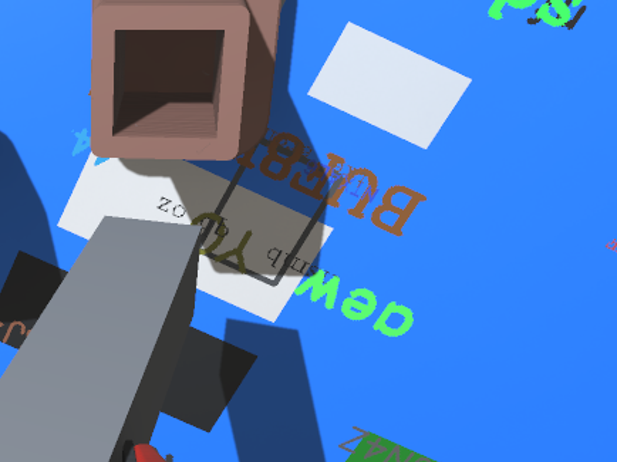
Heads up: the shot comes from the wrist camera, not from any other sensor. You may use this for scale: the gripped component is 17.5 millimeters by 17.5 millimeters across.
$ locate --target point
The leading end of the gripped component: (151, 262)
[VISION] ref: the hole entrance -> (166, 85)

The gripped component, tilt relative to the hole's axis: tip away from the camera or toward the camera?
toward
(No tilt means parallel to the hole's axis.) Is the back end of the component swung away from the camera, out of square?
Yes
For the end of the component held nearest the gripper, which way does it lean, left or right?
left
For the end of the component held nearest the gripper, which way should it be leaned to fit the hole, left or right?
right
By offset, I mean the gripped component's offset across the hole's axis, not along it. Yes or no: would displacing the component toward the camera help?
Yes
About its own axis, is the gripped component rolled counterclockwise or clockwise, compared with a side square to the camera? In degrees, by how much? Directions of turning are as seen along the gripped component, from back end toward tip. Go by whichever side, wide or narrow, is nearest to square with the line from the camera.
20° counterclockwise
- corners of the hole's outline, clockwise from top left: (114, 29), (224, 30), (216, 138), (112, 136)
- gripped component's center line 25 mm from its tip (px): (121, 326)
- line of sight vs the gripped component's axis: 27°
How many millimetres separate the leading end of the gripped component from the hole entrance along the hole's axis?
Hard to tell when looking along the axis: roughly 0 to 8 mm. A look from the side would help.
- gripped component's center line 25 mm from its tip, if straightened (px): (145, 323)
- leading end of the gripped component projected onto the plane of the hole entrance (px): (151, 254)
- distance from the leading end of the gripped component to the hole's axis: 31.3 mm
